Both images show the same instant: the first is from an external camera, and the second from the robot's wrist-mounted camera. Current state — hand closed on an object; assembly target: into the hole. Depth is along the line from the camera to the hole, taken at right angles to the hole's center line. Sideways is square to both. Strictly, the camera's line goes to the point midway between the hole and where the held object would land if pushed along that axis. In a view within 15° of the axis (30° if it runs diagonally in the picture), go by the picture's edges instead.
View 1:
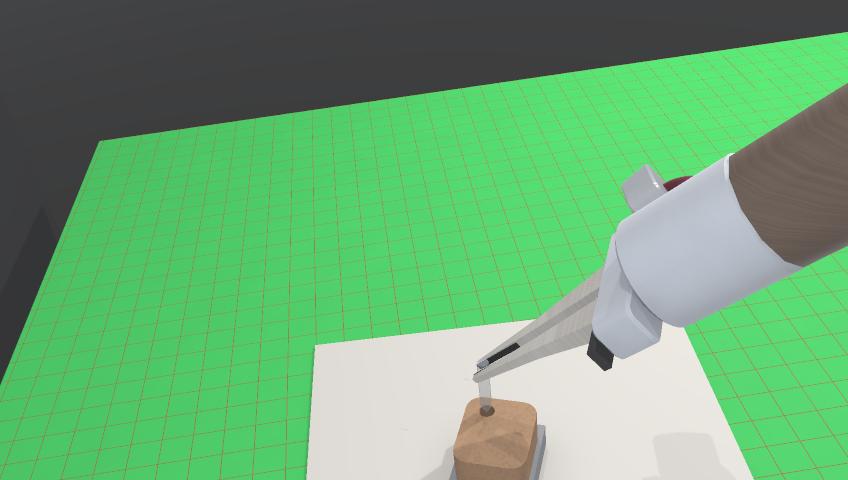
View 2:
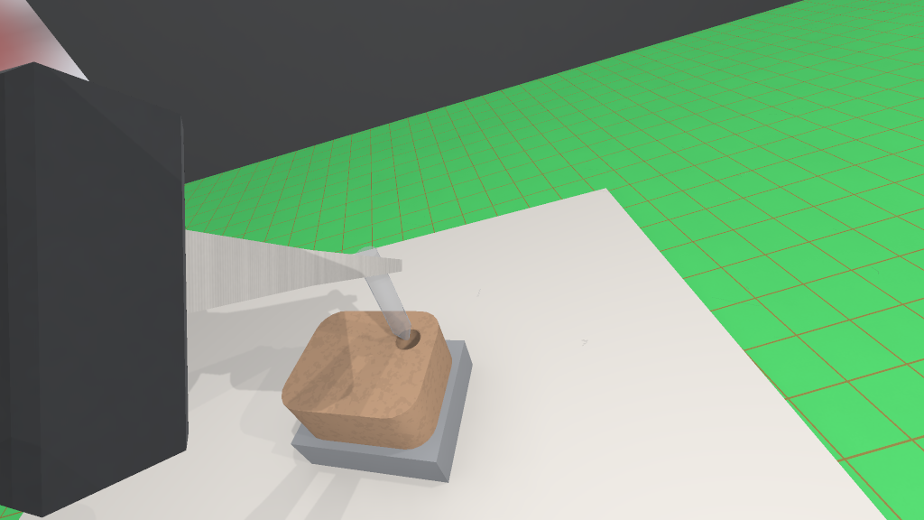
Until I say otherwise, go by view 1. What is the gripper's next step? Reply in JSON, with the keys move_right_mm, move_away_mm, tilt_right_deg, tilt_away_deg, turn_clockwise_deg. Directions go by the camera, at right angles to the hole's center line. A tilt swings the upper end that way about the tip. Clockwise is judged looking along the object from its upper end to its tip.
{"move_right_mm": 0.1, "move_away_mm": 0.3, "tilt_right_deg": 0, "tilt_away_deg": 0, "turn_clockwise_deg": 0}
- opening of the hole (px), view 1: [486, 410]
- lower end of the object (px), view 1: [486, 410]
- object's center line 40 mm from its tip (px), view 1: [483, 370]
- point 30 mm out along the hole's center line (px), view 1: [484, 380]
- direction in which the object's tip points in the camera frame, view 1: [0.10, 0.81, 0.58]
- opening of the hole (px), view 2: [407, 338]
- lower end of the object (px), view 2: [406, 338]
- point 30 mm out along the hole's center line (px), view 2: [383, 289]
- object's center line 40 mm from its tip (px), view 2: [373, 269]
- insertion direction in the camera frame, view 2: [0.22, 0.74, 0.64]
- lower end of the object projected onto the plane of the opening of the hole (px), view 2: [407, 338]
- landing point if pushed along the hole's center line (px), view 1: [486, 411]
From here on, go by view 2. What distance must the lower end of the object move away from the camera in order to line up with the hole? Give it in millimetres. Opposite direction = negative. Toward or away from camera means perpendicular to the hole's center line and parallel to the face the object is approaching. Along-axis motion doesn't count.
-0.2
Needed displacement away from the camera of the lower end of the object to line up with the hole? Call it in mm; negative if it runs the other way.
-0.2
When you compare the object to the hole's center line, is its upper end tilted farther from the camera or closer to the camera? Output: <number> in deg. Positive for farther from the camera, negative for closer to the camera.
0.0
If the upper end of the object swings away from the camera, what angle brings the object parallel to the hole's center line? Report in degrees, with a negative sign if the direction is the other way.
0.0
